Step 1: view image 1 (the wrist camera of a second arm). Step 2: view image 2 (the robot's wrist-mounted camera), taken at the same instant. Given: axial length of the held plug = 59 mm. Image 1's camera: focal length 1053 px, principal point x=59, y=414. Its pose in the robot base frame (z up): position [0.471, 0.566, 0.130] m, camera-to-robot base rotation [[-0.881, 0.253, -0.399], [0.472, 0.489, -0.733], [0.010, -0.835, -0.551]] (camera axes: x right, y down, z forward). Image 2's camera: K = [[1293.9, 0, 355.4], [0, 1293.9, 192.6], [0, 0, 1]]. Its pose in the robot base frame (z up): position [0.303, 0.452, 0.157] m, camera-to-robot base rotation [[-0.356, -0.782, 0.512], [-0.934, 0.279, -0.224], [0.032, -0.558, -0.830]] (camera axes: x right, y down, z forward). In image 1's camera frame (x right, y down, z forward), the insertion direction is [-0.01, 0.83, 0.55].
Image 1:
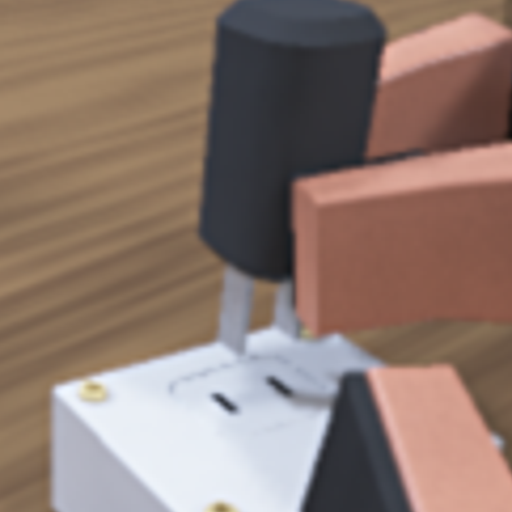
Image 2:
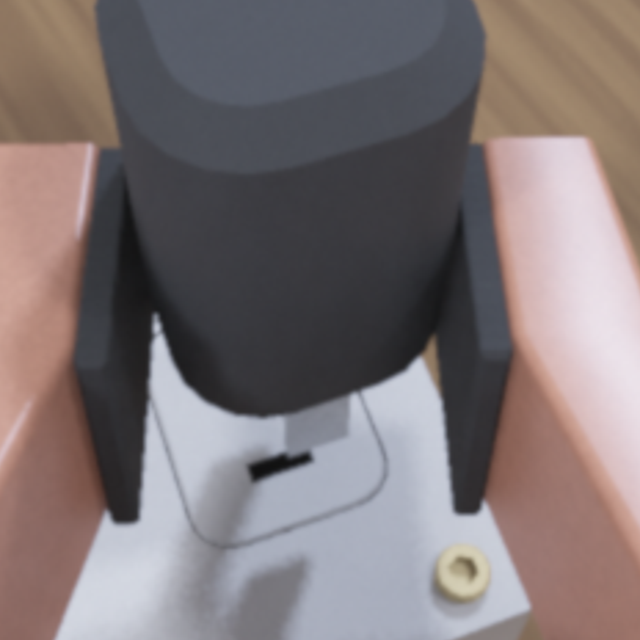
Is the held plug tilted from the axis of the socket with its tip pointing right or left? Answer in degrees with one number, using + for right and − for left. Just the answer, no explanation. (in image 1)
0
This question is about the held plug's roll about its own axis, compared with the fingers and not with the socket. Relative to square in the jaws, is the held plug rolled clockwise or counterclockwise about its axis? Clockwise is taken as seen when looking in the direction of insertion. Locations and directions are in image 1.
counterclockwise
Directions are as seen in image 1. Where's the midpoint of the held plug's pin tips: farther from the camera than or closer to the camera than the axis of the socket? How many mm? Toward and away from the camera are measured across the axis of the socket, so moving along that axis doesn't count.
4 mm farther
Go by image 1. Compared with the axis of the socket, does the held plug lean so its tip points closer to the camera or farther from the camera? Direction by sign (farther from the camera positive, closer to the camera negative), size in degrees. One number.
0
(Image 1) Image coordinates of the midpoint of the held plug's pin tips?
x=259, y=342
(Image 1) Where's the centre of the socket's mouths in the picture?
x=252, y=394
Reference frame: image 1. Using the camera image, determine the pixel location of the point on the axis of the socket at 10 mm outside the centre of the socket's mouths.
x=258, y=348
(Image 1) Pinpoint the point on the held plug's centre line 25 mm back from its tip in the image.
x=276, y=214
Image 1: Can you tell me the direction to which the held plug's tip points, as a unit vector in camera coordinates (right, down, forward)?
[-0.01, 0.83, 0.55]
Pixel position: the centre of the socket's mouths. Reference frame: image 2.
x=261, y=411
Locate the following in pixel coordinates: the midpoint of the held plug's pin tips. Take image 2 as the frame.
x=295, y=387
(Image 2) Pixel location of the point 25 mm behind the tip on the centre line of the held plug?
x=293, y=262
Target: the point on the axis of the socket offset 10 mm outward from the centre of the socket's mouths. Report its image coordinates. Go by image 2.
x=258, y=371
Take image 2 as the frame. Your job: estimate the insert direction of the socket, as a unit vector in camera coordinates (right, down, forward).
[-0.03, 0.56, 0.83]
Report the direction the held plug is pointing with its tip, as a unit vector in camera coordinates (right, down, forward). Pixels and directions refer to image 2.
[-0.03, 0.56, 0.83]
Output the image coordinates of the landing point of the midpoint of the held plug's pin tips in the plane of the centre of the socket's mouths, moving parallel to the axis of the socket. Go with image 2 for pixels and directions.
x=295, y=423
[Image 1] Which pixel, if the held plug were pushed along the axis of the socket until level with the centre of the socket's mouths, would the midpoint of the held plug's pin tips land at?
x=253, y=383
